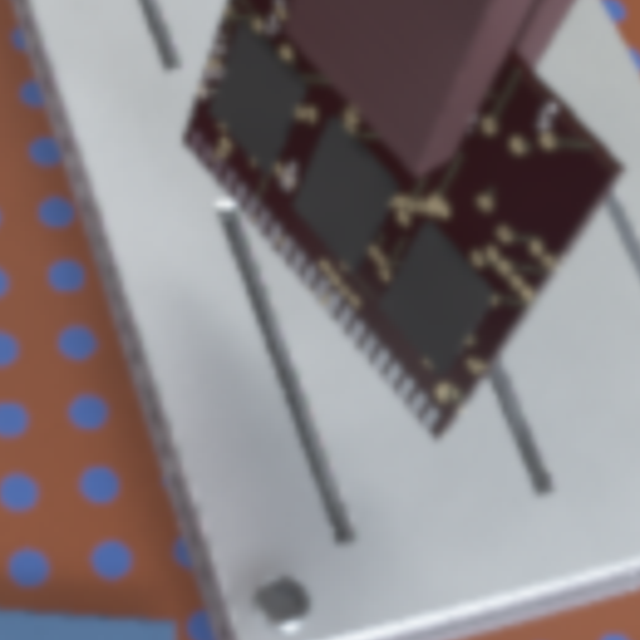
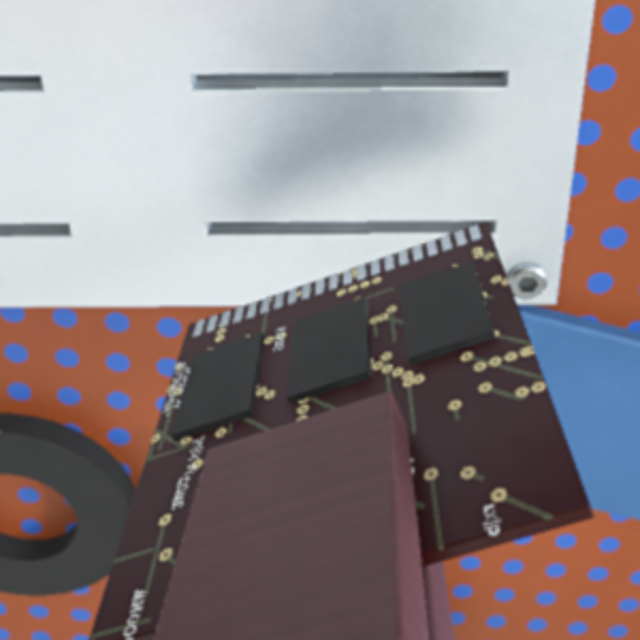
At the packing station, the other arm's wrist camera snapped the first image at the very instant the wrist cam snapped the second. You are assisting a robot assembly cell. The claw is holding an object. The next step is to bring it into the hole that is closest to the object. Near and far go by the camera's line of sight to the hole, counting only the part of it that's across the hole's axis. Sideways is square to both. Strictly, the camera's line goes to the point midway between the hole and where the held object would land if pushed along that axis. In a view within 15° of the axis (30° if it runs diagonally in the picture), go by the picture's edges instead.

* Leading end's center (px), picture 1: [309, 283]
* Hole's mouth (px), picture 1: [284, 365]
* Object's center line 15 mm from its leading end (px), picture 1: [347, 204]
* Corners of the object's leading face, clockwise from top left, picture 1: [181, 143], [192, 138], [444, 433], [433, 440]
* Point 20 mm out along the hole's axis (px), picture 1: [317, 272]
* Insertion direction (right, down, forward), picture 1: [-0.06, 0.52, 0.85]
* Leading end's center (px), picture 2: [336, 277]
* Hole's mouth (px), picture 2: [350, 228]
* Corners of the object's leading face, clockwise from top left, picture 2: [191, 322], [484, 221], [488, 231], [195, 331]
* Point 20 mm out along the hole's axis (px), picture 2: [350, 309]
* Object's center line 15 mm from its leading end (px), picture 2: [334, 343]
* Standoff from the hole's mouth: 14 mm
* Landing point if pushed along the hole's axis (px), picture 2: [337, 223]
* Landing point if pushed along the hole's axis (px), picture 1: [287, 349]
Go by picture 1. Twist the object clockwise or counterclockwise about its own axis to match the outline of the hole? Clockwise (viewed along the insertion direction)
Clockwise
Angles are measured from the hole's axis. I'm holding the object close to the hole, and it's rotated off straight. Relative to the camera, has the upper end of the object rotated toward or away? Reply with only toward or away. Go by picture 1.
away
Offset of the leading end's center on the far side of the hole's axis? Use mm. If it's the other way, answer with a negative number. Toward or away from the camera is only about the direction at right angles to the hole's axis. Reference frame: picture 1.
2
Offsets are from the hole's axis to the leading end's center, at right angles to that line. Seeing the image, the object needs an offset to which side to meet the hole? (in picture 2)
The right
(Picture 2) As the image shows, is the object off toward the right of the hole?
No
